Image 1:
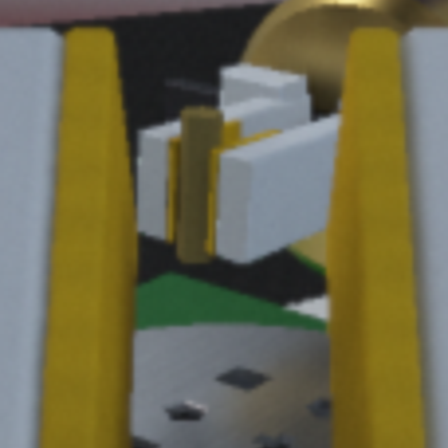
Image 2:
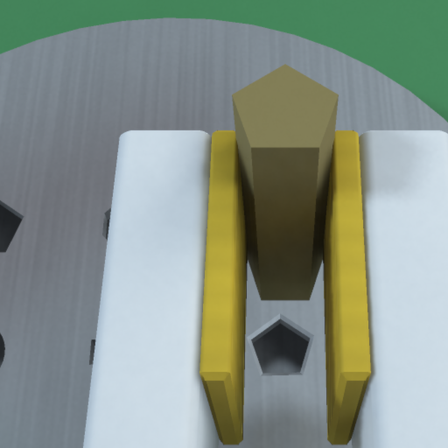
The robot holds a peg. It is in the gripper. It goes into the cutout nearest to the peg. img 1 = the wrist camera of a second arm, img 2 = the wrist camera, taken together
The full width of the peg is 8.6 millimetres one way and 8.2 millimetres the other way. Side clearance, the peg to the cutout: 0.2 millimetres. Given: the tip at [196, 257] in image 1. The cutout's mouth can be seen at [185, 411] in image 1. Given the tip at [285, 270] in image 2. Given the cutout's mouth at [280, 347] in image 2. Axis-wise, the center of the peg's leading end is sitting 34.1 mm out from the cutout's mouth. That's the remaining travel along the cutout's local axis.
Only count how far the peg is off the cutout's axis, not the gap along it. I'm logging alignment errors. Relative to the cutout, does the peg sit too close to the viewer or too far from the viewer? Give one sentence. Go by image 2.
It sits too close to the viewer.
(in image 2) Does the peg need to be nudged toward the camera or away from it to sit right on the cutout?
Away from it
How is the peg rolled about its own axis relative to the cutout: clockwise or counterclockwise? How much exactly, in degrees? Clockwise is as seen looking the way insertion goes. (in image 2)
Clockwise, 2°
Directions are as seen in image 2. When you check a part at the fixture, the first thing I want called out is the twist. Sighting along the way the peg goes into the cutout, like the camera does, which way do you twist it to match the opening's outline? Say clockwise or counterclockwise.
counterclockwise
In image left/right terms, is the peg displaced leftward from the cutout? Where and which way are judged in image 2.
No
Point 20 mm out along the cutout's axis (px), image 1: [188, 324]
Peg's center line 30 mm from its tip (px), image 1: [202, 119]
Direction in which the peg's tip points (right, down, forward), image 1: [-0.04, 0.96, 0.28]
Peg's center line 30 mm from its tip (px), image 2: [285, 119]
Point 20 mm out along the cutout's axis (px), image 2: [280, 296]
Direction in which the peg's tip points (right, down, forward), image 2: [0.00, 0.49, 0.87]
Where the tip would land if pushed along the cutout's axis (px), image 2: [285, 364]
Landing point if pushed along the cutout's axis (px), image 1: [190, 406]
